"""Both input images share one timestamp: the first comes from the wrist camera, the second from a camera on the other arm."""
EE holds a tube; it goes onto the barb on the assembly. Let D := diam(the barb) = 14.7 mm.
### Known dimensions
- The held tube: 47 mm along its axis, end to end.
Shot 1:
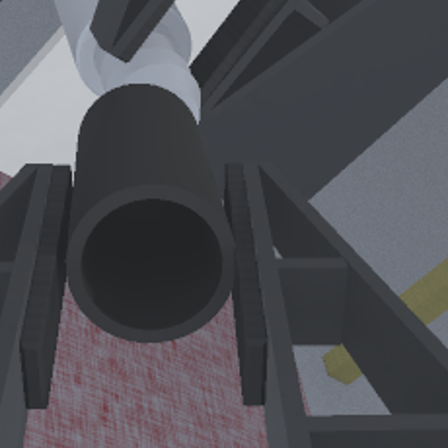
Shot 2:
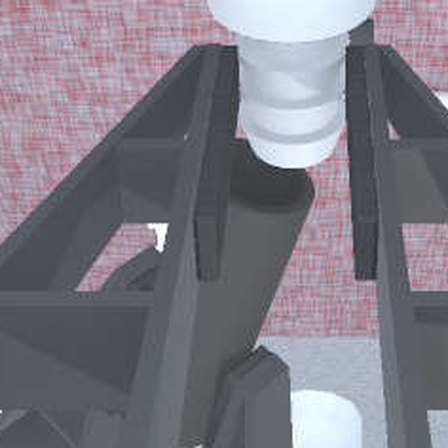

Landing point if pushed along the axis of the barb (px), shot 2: (253, 130)
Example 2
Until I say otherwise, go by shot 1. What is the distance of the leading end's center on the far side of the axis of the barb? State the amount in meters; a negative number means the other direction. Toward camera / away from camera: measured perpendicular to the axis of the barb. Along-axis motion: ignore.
-0.004
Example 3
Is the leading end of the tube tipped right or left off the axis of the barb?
Right
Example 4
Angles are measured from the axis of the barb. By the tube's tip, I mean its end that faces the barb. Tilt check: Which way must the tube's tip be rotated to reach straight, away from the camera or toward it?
The tip must be rotated 20° toward the camera.
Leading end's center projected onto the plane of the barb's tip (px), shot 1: (128, 115)
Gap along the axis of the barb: 0.008 m
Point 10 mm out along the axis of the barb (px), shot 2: (294, 195)
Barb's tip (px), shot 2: (293, 141)
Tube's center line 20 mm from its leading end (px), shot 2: (216, 278)
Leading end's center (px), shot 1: (139, 142)
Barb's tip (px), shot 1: (164, 120)
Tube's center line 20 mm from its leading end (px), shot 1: (143, 184)
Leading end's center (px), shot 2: (255, 173)
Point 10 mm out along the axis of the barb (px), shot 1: (179, 155)
